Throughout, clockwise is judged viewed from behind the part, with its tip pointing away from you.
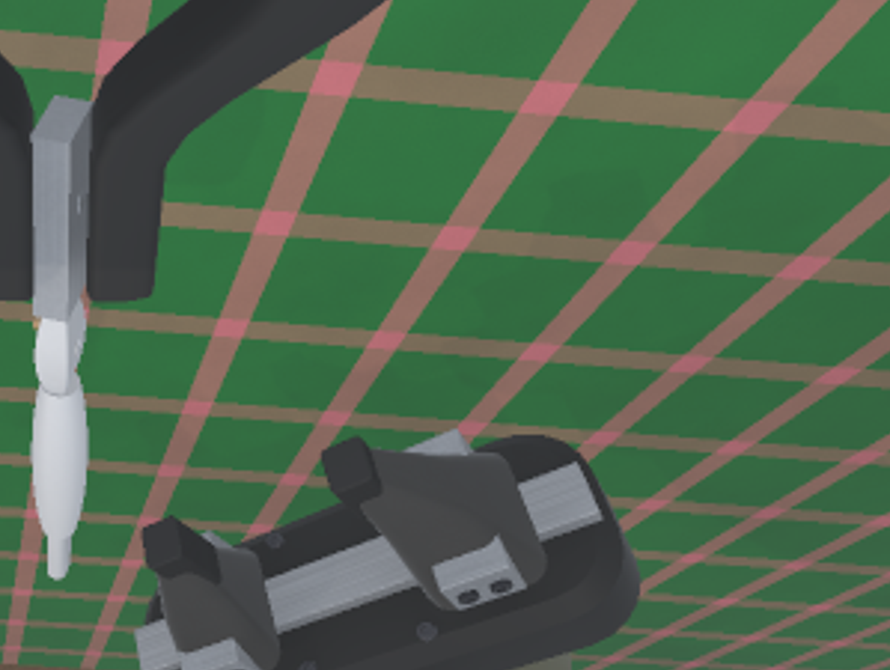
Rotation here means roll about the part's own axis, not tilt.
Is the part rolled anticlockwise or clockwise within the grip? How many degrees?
Clockwise, 17.5 degrees
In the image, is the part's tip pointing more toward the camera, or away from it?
Away
